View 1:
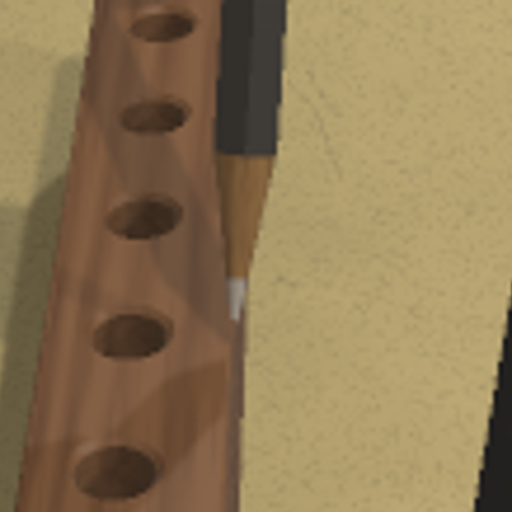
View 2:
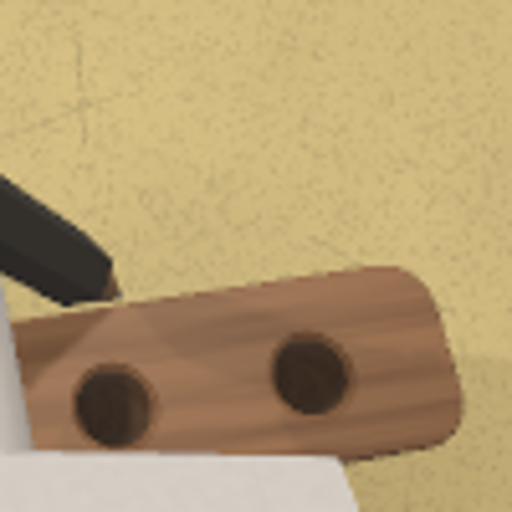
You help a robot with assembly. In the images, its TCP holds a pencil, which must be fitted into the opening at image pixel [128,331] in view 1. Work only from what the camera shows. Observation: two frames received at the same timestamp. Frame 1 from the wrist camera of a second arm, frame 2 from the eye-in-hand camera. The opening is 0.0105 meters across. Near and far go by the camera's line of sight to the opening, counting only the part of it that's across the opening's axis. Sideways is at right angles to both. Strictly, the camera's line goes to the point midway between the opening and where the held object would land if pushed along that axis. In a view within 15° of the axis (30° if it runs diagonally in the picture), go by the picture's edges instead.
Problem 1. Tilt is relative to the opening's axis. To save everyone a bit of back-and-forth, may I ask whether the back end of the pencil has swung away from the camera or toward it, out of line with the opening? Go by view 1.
Away

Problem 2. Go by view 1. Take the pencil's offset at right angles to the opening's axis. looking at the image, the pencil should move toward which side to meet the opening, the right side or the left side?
the left side

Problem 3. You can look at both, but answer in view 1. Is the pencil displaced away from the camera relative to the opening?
No

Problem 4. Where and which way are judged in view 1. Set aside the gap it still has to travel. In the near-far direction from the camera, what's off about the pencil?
It's too near the camera.

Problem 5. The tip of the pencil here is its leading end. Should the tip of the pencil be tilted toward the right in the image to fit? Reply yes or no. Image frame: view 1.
yes

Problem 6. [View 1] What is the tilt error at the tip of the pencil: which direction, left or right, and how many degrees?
Left, 5°

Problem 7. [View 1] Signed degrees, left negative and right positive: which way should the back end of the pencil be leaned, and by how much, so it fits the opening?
-5°
